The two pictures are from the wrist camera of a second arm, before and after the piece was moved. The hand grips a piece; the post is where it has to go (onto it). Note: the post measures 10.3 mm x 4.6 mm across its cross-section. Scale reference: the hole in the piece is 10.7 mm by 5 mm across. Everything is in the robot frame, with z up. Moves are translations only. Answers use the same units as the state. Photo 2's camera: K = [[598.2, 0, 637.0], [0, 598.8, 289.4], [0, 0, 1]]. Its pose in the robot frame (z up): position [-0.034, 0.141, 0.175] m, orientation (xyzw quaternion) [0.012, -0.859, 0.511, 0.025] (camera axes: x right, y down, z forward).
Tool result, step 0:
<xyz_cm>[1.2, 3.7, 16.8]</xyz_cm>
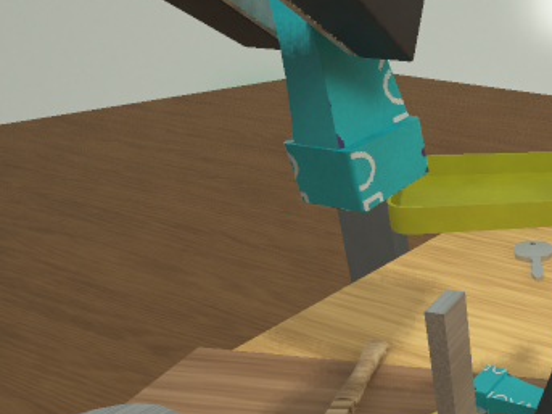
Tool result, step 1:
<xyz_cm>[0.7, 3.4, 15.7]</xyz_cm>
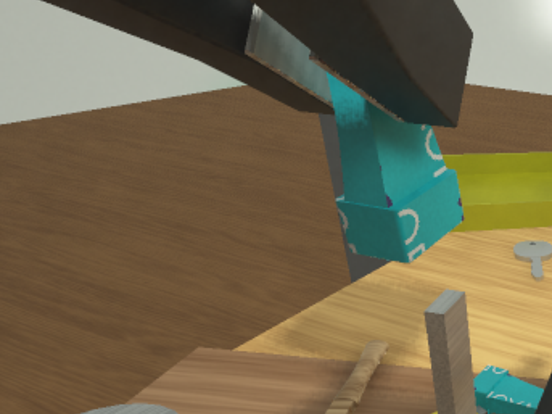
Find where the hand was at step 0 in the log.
[1.2, 3.7, 16.8]
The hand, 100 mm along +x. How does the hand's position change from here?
[10.0, 0.0, 0.0]
